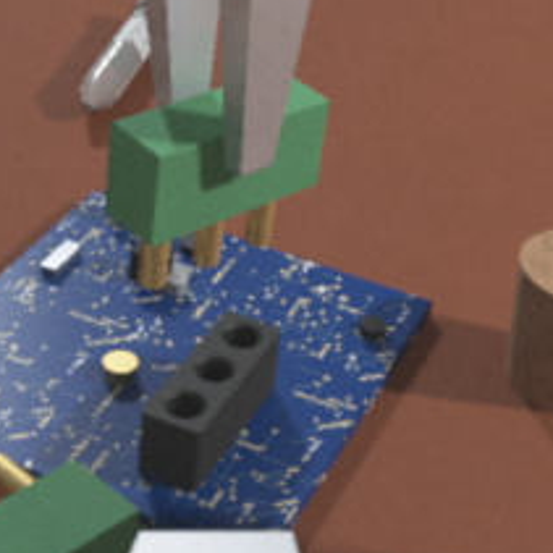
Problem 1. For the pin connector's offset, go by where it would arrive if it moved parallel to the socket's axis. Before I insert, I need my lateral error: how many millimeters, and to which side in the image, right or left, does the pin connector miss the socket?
3 mm, left

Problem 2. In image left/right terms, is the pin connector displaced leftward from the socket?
Yes

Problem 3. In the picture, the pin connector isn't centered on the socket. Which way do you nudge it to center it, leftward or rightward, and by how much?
Rightward, 3 mm

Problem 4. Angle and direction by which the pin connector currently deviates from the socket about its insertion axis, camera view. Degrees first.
24° clockwise

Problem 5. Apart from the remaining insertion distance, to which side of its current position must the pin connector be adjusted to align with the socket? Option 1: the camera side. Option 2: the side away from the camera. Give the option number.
2

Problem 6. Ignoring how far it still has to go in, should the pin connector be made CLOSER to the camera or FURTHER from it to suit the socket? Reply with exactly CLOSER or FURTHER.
FURTHER

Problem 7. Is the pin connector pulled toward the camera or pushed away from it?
pulled
